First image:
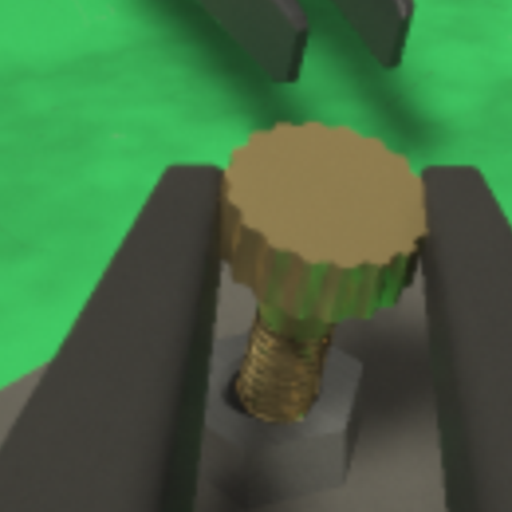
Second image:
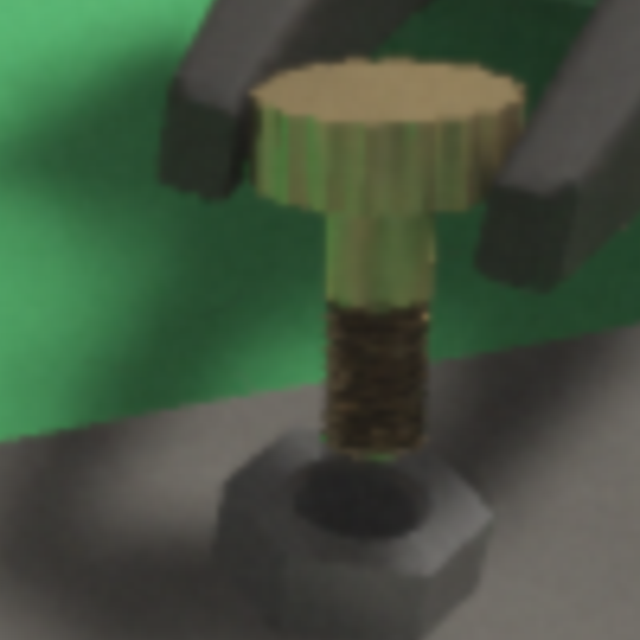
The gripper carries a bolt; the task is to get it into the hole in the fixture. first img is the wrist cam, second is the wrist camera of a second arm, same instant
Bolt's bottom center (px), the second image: (372, 442)
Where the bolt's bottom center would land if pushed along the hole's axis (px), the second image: (367, 467)
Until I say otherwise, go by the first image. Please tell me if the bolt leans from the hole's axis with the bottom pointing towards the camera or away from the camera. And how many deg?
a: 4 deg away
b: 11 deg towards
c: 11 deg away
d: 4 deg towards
c
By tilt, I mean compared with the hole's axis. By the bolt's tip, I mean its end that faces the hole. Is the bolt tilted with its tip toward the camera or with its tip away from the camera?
It's tilted 11° with its tip away from the camera.
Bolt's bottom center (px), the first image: (276, 393)
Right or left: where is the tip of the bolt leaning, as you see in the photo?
left
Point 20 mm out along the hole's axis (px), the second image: (407, 262)
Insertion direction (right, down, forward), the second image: [-0.06, 0.78, 0.63]
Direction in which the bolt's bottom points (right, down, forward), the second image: [0.04, 0.90, 0.43]
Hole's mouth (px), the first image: (271, 383)
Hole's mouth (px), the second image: (358, 497)
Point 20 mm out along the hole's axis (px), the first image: (269, 212)
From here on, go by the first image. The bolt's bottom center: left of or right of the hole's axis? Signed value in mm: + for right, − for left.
0
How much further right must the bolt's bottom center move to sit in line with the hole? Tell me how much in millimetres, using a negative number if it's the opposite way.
0
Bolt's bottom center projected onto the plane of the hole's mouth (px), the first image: (276, 411)
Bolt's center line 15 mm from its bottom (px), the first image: (305, 282)
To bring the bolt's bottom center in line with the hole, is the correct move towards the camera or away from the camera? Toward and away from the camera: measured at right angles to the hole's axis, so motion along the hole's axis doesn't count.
Away
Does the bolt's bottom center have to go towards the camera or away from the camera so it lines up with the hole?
Away
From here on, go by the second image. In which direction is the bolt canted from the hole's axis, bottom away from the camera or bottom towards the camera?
Towards
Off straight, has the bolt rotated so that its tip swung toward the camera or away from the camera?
Toward the camera
